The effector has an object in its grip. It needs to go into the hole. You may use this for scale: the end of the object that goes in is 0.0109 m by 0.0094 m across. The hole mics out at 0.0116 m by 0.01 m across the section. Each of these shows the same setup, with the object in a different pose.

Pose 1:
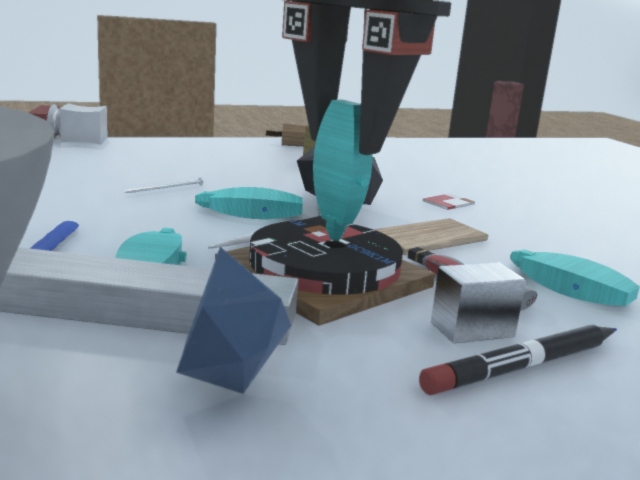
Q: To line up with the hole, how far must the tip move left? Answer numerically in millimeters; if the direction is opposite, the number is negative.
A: 0
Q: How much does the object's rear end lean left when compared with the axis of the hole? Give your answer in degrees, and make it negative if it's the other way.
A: 0
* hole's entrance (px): (334, 244)
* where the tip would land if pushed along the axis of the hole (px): (334, 244)

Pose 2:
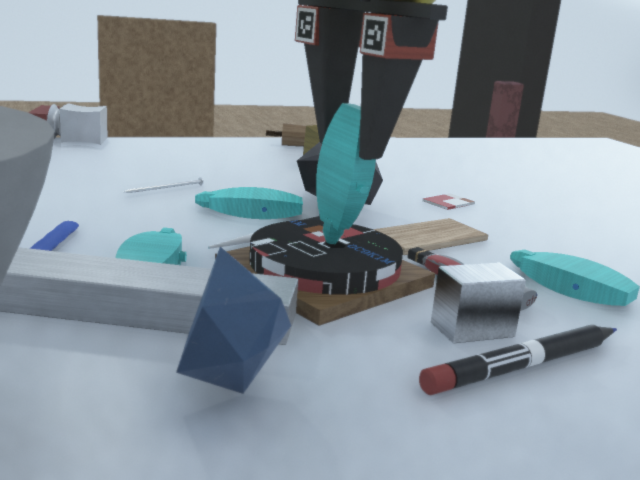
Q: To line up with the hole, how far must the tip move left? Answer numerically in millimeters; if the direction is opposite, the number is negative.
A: -2
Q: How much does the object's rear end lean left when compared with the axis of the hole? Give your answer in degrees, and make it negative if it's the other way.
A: -6
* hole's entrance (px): (334, 244)
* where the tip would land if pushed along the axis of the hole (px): (330, 245)
